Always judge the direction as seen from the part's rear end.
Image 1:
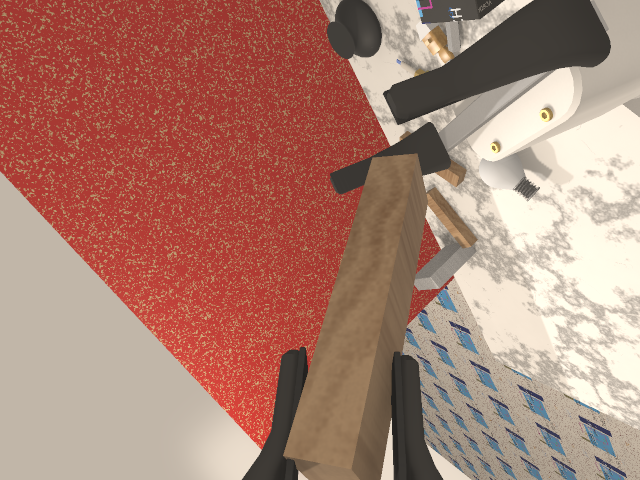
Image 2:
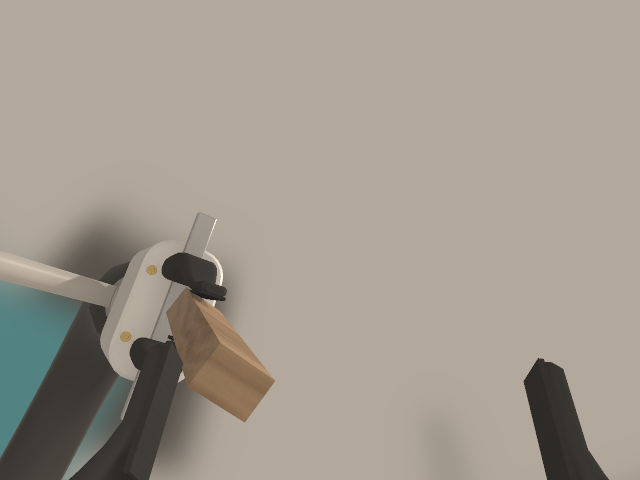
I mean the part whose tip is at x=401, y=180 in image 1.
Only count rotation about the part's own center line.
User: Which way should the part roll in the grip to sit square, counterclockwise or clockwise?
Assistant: Clockwise
